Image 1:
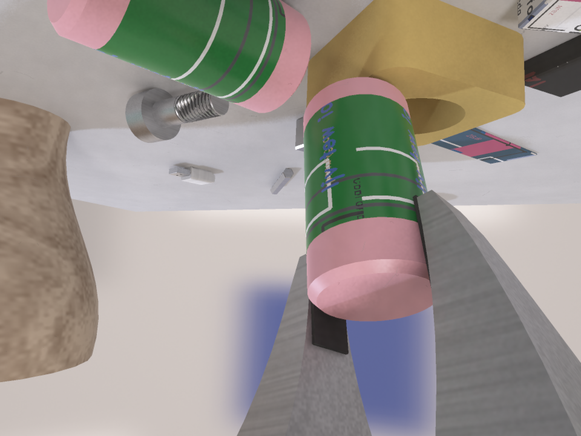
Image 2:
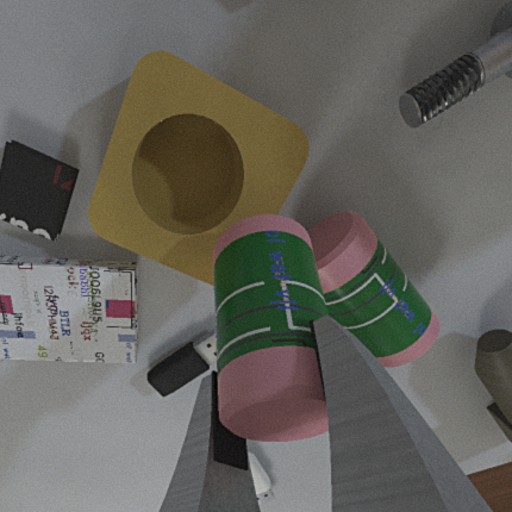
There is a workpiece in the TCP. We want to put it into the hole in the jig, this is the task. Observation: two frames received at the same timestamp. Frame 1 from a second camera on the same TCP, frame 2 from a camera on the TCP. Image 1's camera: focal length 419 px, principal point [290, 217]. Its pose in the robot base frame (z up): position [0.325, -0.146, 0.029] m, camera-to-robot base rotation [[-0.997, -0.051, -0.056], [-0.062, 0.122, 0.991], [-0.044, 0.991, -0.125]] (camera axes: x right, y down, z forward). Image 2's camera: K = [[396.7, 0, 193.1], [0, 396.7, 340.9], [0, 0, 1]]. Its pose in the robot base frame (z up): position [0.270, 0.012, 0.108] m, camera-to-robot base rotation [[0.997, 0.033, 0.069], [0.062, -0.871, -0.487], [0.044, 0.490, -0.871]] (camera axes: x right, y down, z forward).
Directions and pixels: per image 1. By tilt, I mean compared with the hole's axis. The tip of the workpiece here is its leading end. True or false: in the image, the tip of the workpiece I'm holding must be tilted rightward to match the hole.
True

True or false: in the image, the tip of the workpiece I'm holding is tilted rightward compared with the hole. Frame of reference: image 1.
False

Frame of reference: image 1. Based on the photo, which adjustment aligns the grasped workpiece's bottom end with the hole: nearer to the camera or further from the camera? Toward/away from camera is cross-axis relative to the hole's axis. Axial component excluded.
further

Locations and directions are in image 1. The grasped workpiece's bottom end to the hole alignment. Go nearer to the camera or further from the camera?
further

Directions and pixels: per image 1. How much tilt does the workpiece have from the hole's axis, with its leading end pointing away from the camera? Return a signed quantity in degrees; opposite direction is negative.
26

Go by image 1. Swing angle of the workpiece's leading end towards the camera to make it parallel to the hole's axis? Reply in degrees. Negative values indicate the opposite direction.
26

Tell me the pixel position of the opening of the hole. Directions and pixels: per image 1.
[411, 118]

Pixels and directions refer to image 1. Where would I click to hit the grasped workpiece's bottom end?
[354, 115]

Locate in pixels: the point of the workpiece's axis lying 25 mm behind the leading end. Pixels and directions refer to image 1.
[362, 179]

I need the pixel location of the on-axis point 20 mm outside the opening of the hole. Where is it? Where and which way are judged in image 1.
[411, 173]

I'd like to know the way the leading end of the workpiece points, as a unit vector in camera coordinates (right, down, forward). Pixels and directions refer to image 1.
[0.00, -0.83, 0.56]

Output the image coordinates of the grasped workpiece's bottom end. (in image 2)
[260, 249]

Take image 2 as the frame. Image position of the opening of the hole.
[188, 178]

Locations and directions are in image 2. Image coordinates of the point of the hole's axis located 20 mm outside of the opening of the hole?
[190, 188]

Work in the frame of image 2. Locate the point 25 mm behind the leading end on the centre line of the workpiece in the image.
[268, 309]

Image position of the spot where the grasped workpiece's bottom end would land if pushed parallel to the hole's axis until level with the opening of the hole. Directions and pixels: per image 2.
[256, 243]

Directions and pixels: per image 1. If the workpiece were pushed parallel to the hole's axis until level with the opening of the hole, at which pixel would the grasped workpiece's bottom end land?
[355, 90]
